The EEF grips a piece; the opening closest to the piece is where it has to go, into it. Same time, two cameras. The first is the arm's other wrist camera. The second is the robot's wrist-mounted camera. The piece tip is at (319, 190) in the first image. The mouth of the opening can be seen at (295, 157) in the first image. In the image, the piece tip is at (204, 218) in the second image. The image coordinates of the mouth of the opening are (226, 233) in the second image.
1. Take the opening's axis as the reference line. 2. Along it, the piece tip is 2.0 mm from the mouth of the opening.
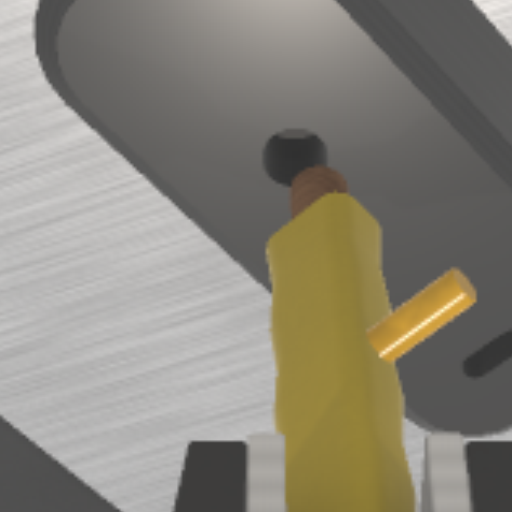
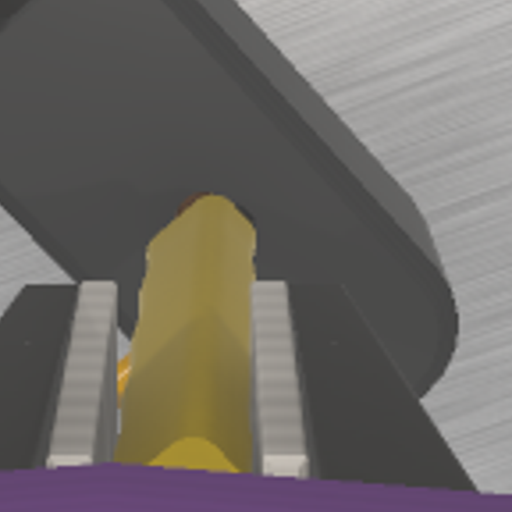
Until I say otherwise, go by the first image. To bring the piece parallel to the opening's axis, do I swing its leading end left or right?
right
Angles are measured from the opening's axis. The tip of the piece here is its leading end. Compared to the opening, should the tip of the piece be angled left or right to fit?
Right.
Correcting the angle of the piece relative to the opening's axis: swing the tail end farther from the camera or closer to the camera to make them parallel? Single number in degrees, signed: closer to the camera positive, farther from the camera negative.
-1
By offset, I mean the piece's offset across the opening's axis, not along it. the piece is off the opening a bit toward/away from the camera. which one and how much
away, 1.9 mm
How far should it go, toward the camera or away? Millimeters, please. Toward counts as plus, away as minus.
+1.9 mm
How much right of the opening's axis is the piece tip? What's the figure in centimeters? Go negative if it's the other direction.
0.18
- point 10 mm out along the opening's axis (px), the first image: (296, 224)
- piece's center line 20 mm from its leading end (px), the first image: (331, 331)
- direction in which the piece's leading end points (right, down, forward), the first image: [-0.03, -0.66, 0.75]
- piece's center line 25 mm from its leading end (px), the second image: (194, 318)
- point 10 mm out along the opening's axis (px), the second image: (227, 267)
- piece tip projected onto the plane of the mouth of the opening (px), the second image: (204, 212)
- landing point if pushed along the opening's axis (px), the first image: (318, 178)
